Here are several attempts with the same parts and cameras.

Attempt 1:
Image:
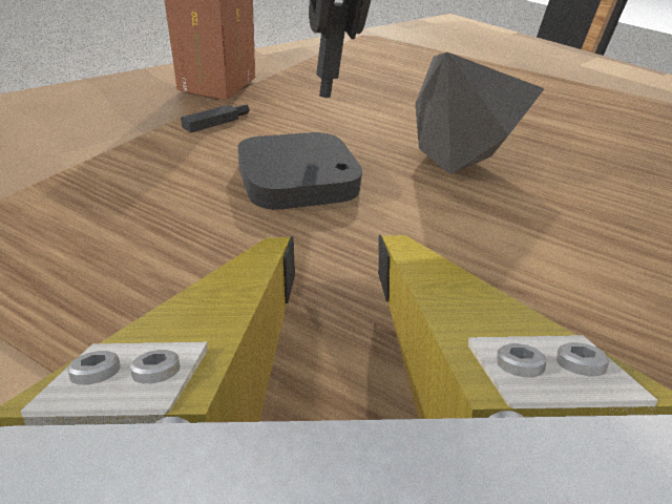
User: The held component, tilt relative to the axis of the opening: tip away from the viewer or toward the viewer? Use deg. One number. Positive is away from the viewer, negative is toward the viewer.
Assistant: -1
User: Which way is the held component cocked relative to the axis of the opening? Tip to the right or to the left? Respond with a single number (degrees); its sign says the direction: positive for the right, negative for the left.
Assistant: -4
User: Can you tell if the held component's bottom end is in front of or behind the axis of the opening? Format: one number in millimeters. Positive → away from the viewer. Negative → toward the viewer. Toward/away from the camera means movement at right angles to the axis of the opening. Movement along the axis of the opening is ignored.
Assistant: 33.1
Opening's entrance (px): [342, 166]

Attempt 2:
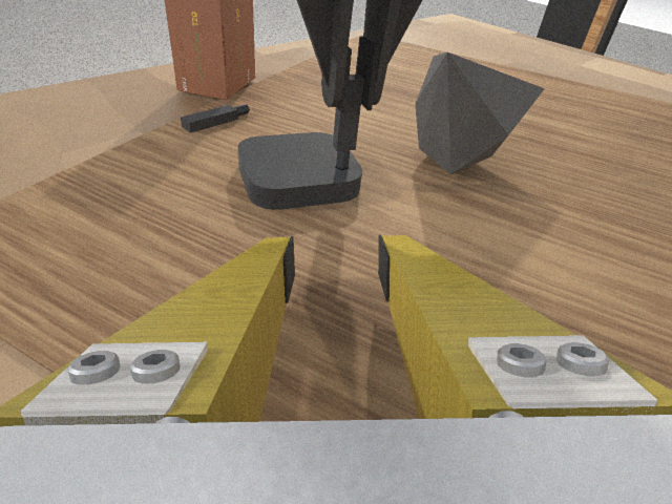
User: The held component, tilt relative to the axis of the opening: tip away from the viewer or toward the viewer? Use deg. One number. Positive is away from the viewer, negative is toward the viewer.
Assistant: 0
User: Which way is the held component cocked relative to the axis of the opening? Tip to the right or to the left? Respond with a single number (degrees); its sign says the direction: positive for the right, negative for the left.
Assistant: 0
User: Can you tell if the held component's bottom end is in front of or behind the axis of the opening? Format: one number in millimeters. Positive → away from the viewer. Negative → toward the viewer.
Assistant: 0.0
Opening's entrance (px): [342, 166]

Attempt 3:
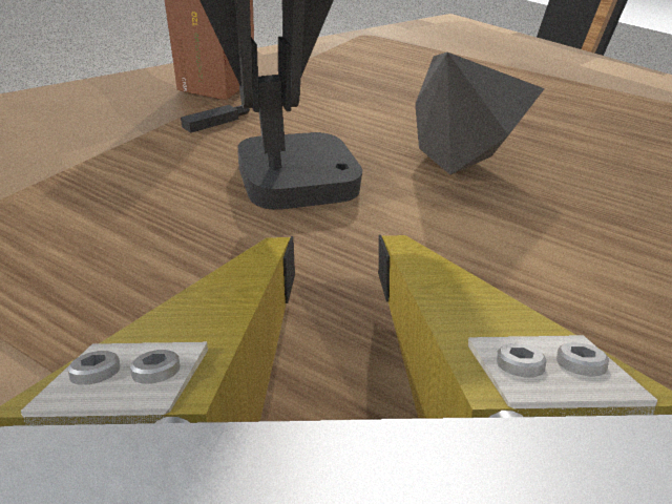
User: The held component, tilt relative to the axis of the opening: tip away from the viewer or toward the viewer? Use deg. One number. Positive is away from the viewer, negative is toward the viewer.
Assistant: 7
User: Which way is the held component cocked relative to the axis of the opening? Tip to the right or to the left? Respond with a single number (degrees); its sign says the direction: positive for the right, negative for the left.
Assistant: 4
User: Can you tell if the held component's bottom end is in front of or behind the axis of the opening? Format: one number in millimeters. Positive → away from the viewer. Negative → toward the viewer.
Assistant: -4.7
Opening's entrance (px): [342, 166]

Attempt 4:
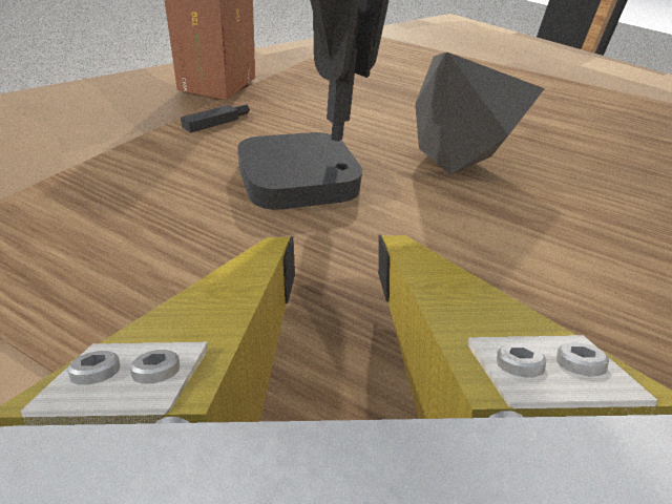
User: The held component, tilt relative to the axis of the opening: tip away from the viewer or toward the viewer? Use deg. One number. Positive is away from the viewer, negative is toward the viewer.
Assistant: 0
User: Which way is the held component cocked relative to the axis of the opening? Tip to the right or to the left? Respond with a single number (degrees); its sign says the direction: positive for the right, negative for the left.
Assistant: 0
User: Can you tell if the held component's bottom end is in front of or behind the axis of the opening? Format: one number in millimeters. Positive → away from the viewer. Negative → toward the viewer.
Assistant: 11.3
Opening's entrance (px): [342, 166]

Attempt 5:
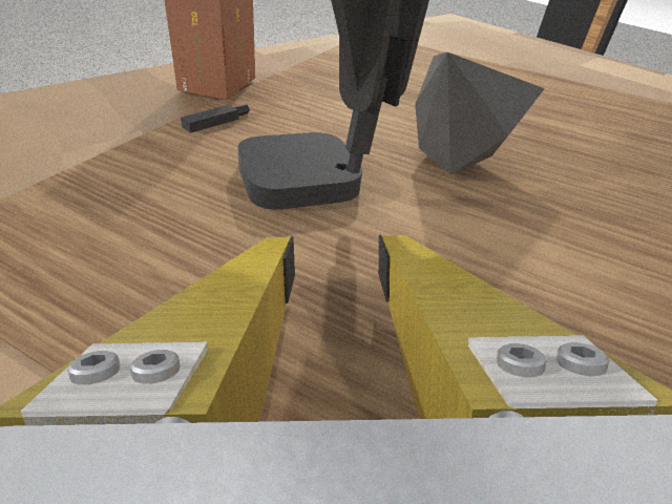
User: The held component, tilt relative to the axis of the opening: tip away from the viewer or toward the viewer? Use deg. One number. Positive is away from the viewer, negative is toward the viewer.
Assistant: -4
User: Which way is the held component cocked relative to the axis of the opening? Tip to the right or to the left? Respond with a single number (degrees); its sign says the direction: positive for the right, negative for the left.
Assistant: -5
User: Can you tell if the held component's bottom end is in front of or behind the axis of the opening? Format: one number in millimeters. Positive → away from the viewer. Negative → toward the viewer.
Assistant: -11.7
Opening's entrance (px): [342, 166]

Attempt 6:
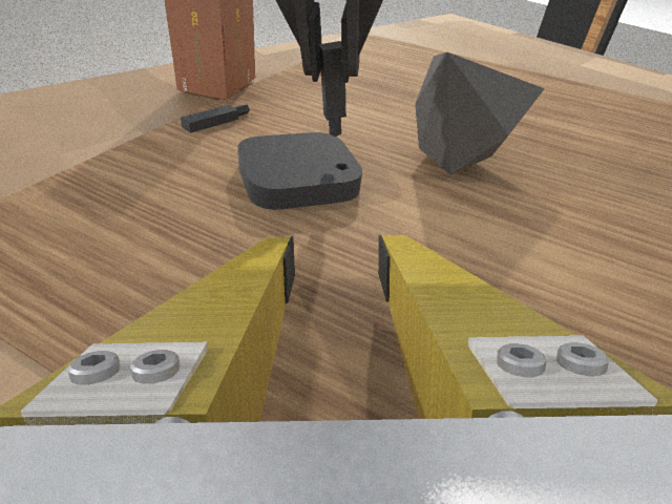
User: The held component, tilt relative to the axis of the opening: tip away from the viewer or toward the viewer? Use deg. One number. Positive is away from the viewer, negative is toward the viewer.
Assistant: 9
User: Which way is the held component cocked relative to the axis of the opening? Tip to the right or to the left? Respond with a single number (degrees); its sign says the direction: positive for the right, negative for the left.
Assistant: 6
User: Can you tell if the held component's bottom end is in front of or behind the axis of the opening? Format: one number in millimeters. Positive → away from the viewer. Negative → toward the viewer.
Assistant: 10.7
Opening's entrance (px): [342, 166]

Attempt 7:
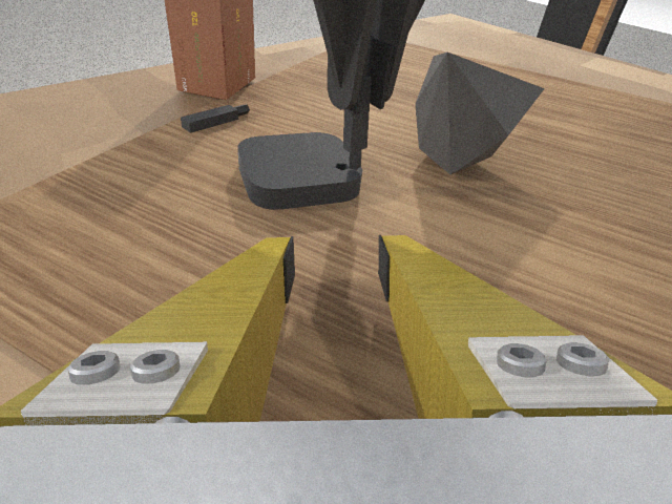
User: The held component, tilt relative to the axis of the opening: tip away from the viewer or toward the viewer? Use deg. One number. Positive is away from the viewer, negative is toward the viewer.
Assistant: 2
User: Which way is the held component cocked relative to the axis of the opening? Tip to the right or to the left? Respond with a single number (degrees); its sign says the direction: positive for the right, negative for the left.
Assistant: 4
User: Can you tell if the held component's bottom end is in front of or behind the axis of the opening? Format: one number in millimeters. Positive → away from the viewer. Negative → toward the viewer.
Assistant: -1.7
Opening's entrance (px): [342, 166]

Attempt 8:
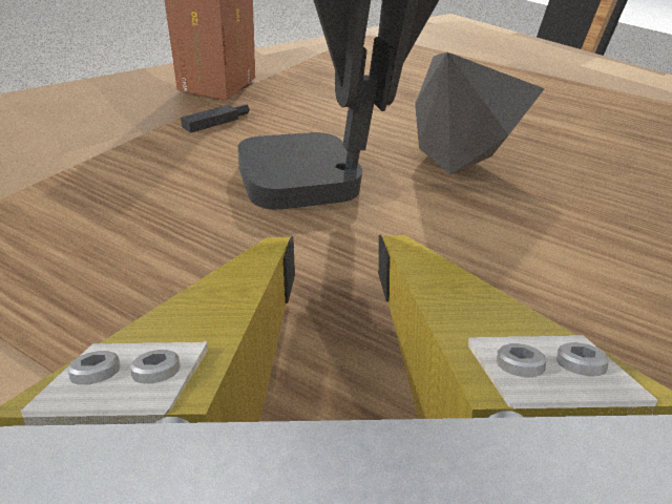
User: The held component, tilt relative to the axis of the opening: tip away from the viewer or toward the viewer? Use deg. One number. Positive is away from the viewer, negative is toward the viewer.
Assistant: -1
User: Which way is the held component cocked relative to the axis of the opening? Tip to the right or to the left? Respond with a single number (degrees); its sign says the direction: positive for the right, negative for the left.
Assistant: -2
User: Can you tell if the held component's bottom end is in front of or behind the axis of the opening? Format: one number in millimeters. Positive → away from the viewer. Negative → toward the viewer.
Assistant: 0.6
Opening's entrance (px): [342, 166]
